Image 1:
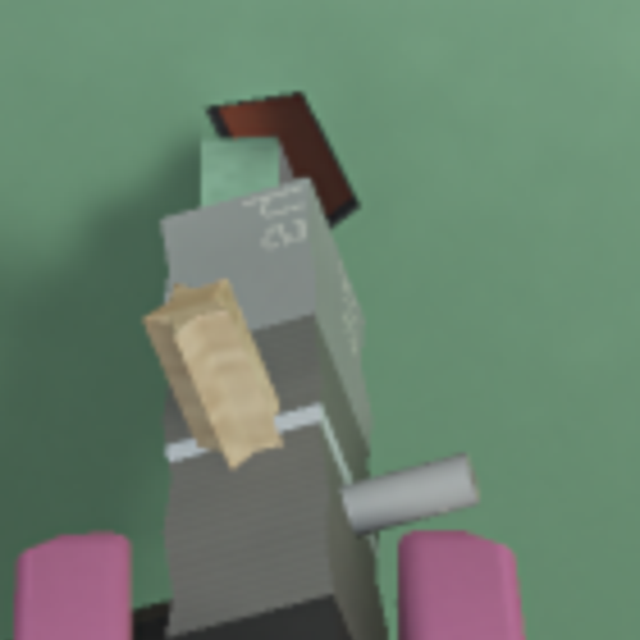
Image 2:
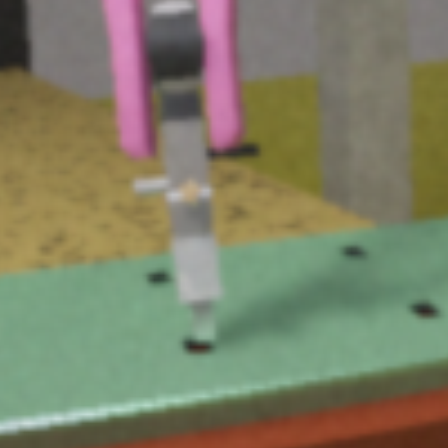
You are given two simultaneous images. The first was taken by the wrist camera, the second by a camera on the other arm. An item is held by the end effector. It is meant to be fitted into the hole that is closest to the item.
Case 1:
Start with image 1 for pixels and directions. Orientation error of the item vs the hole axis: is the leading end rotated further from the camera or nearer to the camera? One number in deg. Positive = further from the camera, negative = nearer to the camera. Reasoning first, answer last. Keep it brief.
If it were straight, the item would be seen about 21° from end-on
It's seen about 34° from end-on
Its rear end leans 34 - 21 = 13° further from the camera, so its leading end points nearer to the camera
Answer: -13
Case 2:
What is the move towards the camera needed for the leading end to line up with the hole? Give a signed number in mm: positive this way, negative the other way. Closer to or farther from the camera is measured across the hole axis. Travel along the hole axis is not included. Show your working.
Image 1: leading end at [260, 188], hole at [288, 168]
Image 2: leading end at [204, 338], hole at [197, 345]
Let g be the gap along the axis, d the offset away from image 1's camera, and s the offset to the right in image 1
s ≈ -1.1 mm
In image 1 it looks 1.2 mm out along the axis: 0.35 g + 0.94 d + 0.01 s = 1.2
In image 2 it looks 1.0 mm out along the axis: 0.93 g + 0.32 d + 0.17 s = 1.0
Solving: g = 1.0 mm, d = 0.9 mm
Answer: 0.9
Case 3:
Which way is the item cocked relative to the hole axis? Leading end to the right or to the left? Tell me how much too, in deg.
Left, 9°
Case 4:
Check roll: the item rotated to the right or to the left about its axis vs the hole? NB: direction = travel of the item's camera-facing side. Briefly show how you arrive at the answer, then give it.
Across its leading end, its midline runs from [225, 198] to [295, 178]
Matched to the hole, that would run from [227, 202] to [293, 174]
So it's rolled about 8° to the right
Answer: Right
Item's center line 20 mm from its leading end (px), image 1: [271, 452]
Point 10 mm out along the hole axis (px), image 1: [270, 244]
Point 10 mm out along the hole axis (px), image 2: [192, 287]
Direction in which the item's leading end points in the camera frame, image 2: [0.10, 0.99, 0.03]
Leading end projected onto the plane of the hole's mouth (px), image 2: [205, 343]
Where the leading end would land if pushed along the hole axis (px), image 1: [261, 181]
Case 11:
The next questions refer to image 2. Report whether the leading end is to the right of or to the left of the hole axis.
Right
